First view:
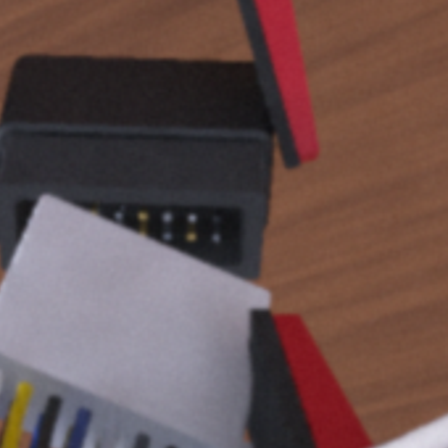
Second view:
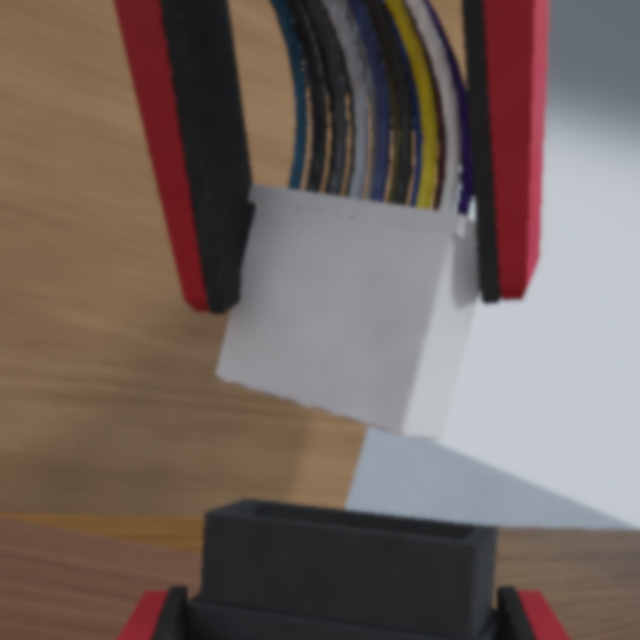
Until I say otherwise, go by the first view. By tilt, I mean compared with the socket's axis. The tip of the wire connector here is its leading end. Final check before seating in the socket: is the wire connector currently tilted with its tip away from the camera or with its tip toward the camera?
It is tilted with its tip 2.9° toward the camera.

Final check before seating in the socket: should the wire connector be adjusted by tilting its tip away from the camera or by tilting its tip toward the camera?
It should be adjusted by tilting its tip 2.9° away from the camera.

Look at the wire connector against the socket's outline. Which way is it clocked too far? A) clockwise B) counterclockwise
A

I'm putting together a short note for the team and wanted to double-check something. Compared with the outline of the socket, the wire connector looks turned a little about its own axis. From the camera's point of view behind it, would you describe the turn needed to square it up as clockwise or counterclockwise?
Counterclockwise

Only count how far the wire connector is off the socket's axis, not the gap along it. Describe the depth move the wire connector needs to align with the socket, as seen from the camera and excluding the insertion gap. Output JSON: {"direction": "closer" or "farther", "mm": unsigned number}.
{"direction": "farther", "mm": 6}

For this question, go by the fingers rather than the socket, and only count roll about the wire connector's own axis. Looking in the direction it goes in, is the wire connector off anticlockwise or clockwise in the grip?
clockwise

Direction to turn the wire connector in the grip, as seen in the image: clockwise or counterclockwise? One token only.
counterclockwise

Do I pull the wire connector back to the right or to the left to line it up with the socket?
left

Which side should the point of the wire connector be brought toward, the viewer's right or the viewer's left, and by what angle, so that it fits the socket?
The viewer's left, 10.0°

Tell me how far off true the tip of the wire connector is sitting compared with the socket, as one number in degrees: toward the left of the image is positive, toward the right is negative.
-10.0°

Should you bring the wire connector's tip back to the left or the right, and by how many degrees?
The left, 10.0°
